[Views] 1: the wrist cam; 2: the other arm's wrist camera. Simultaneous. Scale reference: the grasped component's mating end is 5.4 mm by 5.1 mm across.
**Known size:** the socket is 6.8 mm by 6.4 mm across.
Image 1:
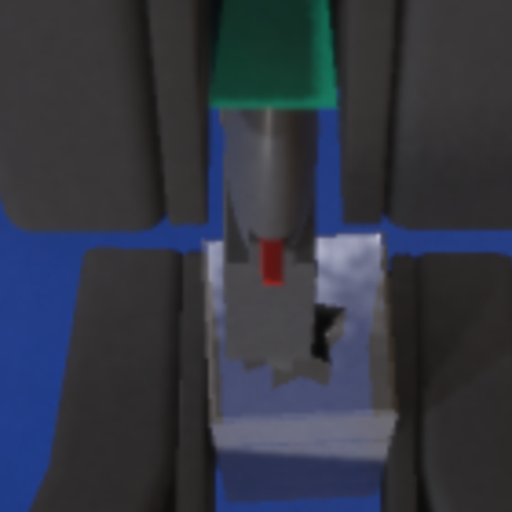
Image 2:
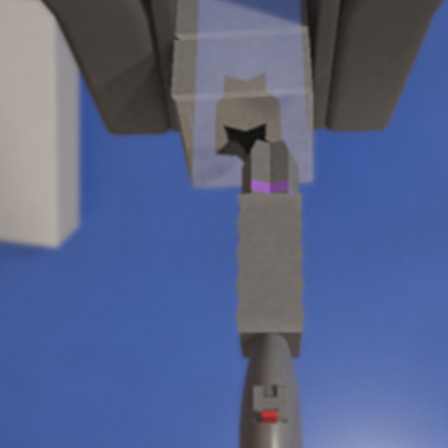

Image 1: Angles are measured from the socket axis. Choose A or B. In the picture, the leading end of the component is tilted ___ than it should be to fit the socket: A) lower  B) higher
A
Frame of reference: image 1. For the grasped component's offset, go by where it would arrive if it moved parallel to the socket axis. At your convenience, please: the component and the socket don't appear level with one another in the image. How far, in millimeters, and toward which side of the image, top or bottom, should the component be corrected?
Toward the top, 2.6 mm
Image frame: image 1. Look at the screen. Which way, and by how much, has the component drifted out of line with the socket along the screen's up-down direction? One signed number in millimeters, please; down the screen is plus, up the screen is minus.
+2.6 mm
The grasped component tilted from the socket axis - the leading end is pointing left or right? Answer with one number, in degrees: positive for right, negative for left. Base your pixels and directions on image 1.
-1
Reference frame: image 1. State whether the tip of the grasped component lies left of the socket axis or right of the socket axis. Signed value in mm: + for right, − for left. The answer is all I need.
-2.2
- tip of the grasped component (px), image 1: (267, 349)
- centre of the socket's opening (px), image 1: (299, 325)
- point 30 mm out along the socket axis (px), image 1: (300, 176)
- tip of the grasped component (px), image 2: (270, 149)
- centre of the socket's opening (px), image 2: (247, 144)
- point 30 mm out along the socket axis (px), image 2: (250, 429)
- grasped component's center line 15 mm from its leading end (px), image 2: (270, 298)
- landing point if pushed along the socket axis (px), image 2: (269, 126)
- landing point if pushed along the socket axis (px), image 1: (267, 360)
